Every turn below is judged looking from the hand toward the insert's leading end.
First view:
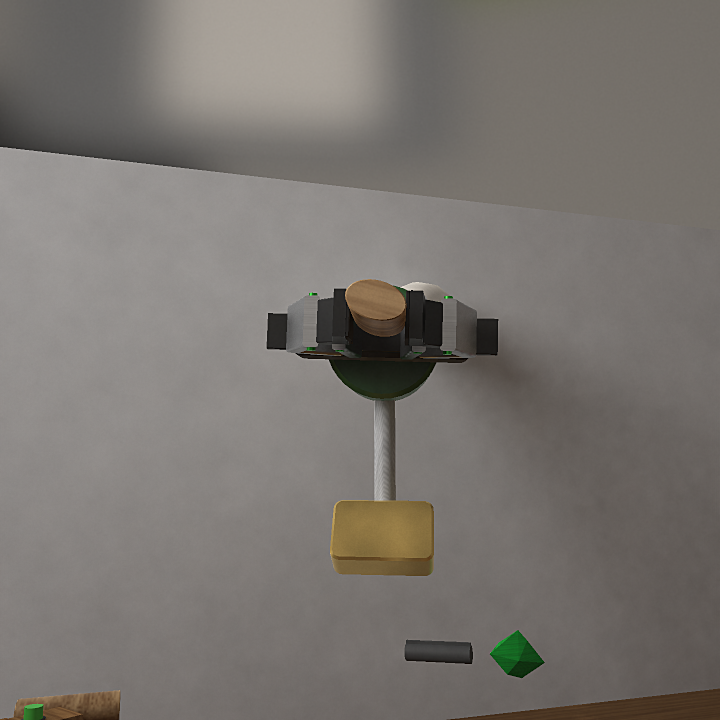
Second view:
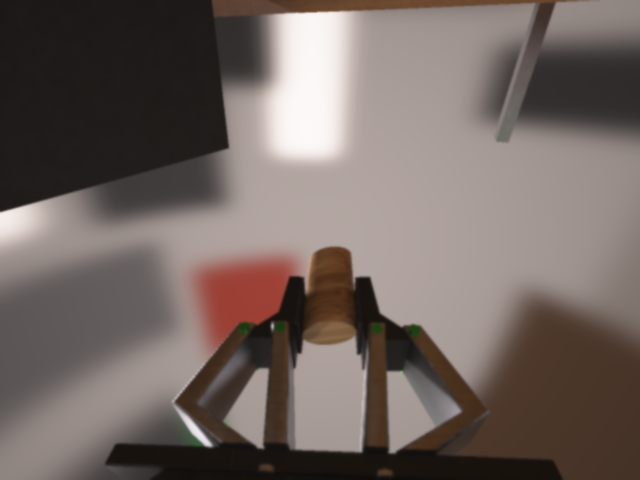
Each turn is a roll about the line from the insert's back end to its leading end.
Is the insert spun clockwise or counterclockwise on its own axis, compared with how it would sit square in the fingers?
Counterclockwise

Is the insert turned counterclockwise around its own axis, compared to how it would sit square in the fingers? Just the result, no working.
Yes
